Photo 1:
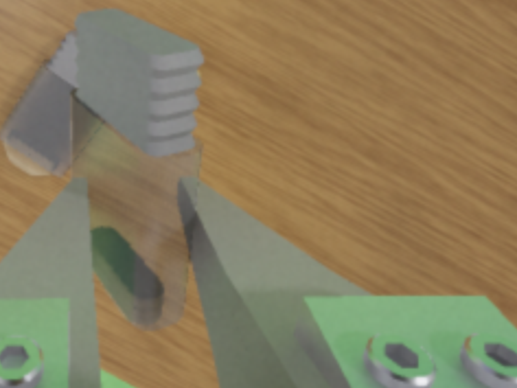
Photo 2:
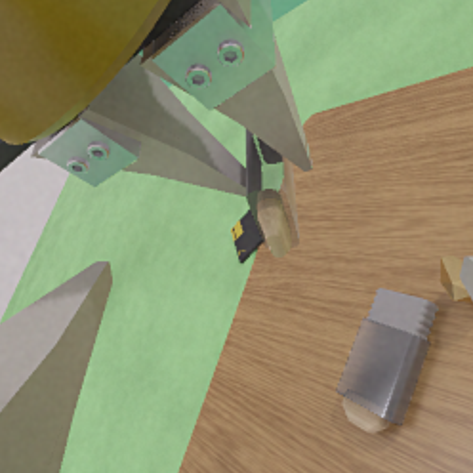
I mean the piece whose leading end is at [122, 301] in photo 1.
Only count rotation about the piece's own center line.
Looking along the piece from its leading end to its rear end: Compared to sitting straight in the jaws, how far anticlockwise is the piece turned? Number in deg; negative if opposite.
-25
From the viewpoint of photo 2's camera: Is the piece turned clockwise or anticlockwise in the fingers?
clockwise
